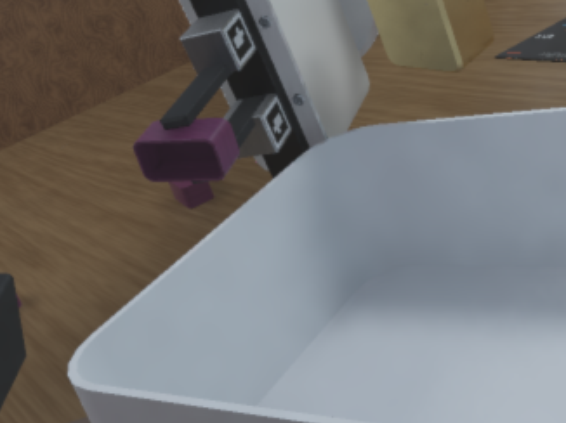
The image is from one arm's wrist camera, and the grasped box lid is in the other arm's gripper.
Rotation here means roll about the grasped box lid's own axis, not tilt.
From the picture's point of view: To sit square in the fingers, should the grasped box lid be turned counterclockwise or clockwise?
counterclockwise
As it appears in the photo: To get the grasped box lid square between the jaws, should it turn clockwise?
no
